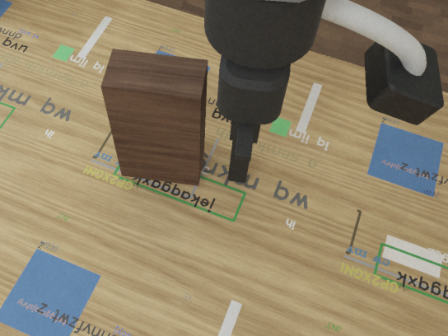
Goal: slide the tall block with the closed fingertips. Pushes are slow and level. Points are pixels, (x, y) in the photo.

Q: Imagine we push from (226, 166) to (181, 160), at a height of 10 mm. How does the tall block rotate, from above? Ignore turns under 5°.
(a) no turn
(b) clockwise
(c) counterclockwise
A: a
